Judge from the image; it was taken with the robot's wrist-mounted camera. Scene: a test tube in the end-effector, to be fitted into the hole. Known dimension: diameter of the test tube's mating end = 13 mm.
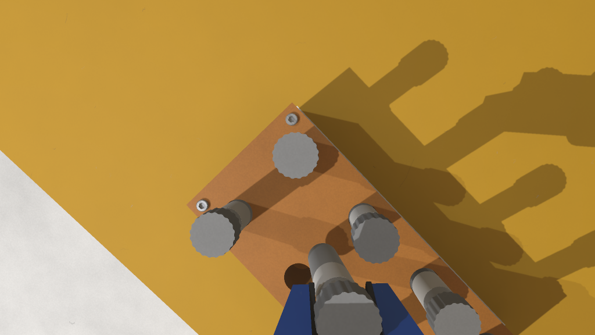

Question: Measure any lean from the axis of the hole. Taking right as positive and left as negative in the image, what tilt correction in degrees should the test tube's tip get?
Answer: 3.7°
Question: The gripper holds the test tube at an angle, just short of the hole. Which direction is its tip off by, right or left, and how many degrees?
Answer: Left, 3.7 degrees
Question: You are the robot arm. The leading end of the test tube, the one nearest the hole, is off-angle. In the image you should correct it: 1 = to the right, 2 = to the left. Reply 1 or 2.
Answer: 1
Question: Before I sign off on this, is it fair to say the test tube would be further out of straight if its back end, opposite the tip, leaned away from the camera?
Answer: No
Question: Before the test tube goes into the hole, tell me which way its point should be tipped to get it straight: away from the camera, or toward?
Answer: Toward
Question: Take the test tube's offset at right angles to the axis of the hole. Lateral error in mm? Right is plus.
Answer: 9.9 mm
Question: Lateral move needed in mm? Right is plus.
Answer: -9.9 mm
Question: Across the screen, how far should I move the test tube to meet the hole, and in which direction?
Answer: 9.9 mm to the left
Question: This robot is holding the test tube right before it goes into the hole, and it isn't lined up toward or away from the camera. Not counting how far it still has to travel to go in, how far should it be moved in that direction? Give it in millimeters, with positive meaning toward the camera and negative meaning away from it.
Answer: -12.6 mm
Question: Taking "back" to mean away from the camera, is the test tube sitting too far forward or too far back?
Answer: too far forward
